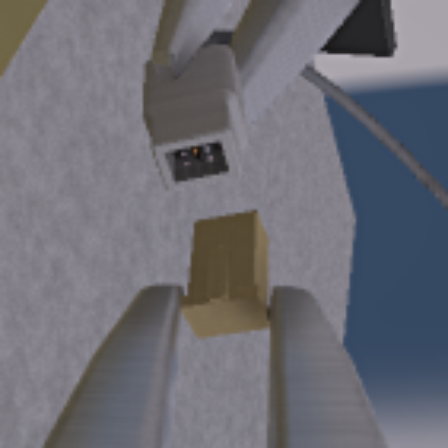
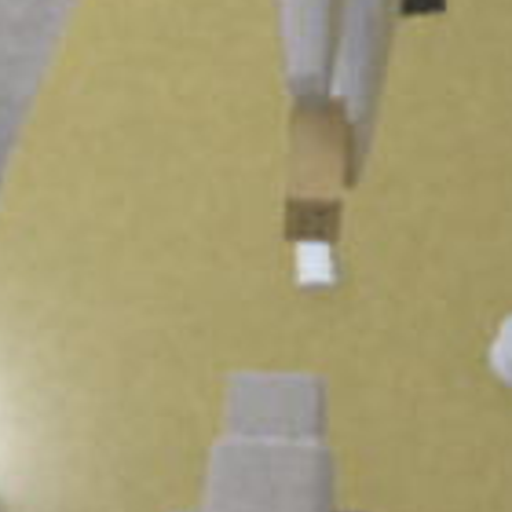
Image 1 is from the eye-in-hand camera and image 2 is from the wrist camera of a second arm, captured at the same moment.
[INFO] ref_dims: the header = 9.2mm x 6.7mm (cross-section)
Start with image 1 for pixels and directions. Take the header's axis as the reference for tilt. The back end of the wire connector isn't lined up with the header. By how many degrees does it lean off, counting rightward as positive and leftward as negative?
-6°
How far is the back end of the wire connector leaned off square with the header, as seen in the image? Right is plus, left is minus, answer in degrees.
-6°
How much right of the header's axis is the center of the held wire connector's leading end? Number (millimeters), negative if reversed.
4.7
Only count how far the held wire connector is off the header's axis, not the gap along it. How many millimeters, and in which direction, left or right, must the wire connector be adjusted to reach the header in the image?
4.7 mm, left
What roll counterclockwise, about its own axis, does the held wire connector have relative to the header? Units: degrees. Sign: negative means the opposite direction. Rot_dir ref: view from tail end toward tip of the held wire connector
5
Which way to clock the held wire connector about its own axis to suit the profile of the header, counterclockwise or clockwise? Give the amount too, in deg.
5 degrees clockwise
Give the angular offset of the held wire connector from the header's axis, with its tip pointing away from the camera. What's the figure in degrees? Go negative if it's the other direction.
-2
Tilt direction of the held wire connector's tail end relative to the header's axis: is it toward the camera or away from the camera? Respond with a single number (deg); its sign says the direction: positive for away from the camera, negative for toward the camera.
2
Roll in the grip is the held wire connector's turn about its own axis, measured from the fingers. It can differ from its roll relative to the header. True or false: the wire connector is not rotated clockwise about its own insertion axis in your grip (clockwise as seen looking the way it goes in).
True
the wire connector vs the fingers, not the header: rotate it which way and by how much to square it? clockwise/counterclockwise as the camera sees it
clockwise, 16°
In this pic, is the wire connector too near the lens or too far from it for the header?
Too near
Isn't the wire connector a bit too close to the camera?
Yes
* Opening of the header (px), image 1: [197, 162]
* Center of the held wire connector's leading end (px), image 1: [232, 229]
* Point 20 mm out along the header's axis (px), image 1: [200, 253]
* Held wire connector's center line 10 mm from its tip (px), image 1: [228, 284]
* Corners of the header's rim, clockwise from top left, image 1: [163, 152], [220, 140], [229, 171], [174, 183]
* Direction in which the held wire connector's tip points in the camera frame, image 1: [0.01, -0.70, 0.71]
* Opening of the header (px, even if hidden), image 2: [279, 391]
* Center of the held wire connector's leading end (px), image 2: [311, 223]
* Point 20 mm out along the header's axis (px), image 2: [290, 239]
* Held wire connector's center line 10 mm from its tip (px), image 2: [315, 157]
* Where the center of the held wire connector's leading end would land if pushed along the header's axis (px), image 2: [301, 376]
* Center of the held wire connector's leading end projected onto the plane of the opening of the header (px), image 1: [225, 142]
